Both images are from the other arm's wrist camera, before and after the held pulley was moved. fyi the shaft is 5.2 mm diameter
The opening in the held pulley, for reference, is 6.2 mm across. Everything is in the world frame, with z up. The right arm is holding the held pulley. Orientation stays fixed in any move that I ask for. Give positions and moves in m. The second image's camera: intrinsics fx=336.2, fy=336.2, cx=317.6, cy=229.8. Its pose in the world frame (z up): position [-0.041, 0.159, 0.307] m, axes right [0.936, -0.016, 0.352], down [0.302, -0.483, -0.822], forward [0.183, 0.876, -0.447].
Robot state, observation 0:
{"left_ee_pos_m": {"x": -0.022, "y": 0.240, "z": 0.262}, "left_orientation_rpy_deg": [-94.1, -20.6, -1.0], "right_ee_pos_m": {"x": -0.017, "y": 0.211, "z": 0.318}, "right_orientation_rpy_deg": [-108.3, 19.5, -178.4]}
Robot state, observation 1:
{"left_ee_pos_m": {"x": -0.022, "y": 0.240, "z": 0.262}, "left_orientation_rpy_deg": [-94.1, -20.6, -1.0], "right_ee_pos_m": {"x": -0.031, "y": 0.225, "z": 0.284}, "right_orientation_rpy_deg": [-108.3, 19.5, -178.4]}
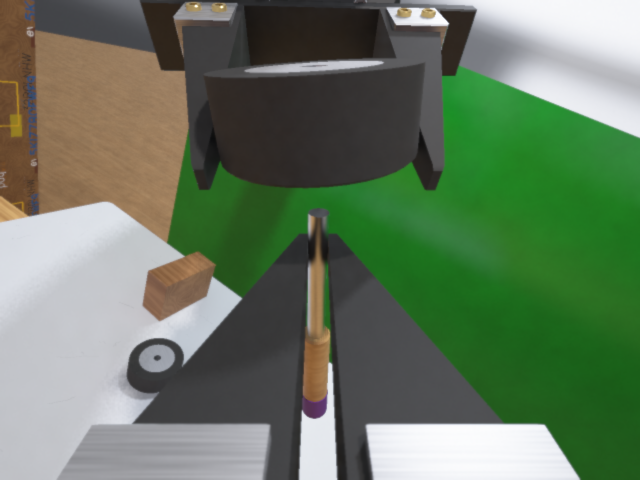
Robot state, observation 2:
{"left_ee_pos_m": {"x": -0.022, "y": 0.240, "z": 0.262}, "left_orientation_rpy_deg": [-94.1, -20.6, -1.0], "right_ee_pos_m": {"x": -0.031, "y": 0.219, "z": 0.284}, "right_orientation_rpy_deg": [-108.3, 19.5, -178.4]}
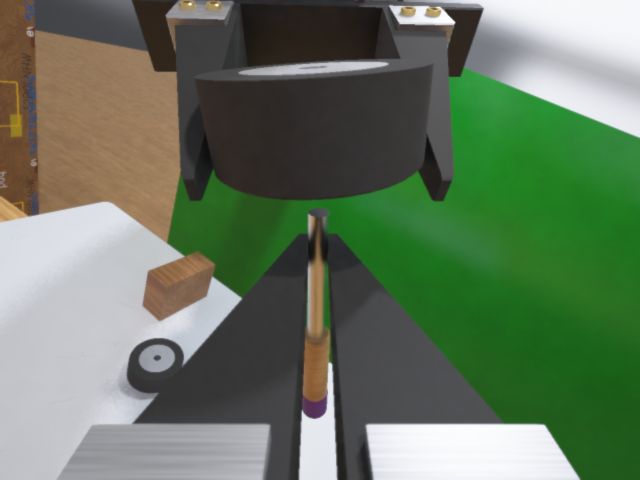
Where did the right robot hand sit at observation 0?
{"x": -0.017, "y": 0.211, "z": 0.318}
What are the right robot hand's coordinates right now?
{"x": -0.031, "y": 0.219, "z": 0.284}
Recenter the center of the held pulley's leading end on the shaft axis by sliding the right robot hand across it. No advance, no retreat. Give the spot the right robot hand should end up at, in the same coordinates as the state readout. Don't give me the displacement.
{"x": -0.031, "y": 0.219, "z": 0.284}
